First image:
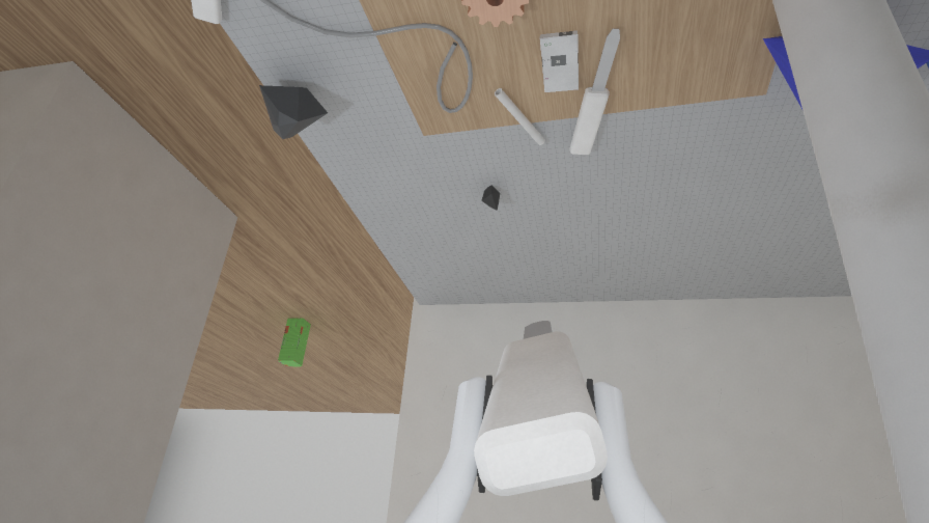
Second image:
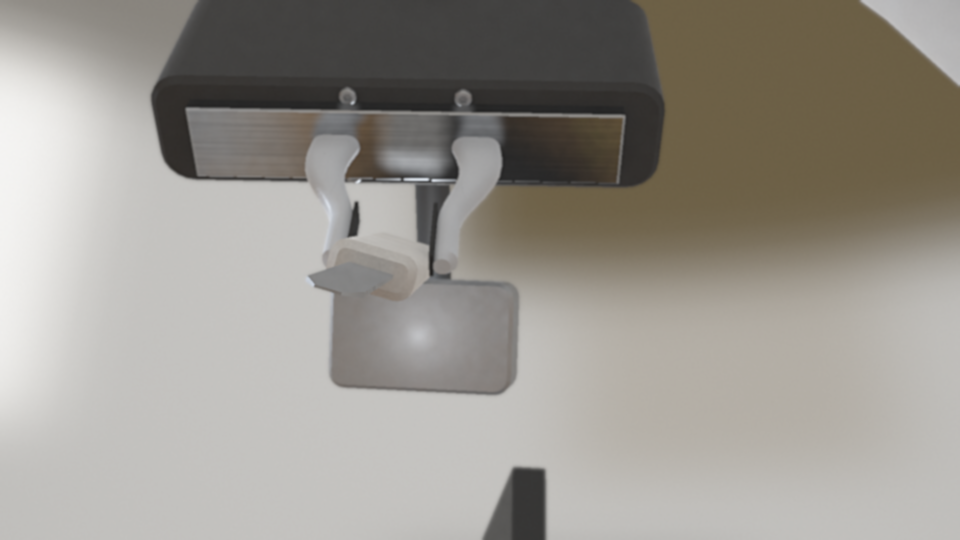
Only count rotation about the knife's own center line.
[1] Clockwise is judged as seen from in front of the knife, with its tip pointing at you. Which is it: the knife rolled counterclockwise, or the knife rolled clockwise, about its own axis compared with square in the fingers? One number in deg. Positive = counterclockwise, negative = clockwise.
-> -15
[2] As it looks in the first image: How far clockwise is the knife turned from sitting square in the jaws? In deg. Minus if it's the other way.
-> -15
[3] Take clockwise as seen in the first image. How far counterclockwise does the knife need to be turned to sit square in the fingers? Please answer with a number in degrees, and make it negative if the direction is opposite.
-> -15
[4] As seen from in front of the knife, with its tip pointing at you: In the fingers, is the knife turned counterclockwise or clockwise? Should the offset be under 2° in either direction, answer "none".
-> clockwise
